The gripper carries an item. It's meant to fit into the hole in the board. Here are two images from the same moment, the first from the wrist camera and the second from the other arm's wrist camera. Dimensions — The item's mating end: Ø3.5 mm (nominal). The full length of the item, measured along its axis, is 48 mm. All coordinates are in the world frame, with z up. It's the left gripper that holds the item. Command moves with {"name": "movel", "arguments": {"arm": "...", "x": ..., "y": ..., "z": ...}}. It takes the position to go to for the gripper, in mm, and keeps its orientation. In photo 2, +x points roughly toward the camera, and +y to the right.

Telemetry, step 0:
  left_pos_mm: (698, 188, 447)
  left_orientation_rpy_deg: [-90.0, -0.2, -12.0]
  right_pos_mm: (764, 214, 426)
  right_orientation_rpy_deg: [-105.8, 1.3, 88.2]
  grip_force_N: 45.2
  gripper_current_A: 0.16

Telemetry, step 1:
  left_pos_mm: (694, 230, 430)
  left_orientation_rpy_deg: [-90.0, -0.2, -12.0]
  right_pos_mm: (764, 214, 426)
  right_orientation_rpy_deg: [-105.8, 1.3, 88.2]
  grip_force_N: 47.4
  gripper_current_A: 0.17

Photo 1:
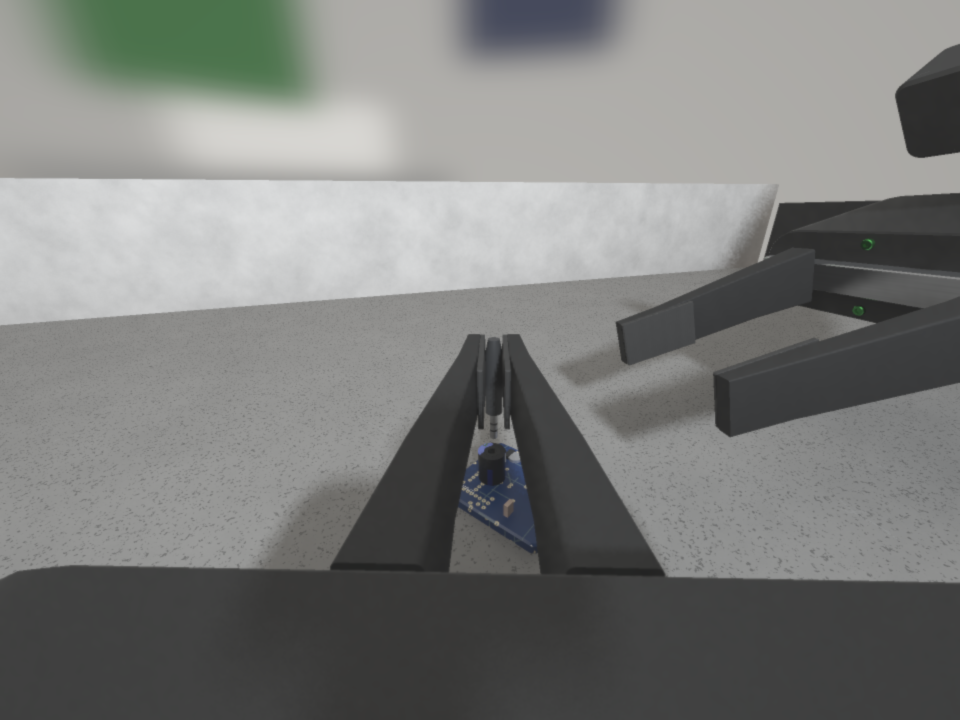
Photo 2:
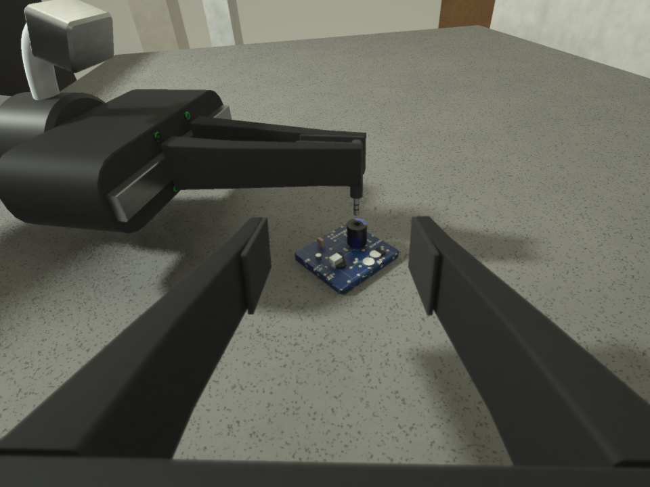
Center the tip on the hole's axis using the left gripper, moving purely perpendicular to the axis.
{"name": "movel", "arguments": {"arm": "left", "x": 693, "y": 231, "z": 430}}
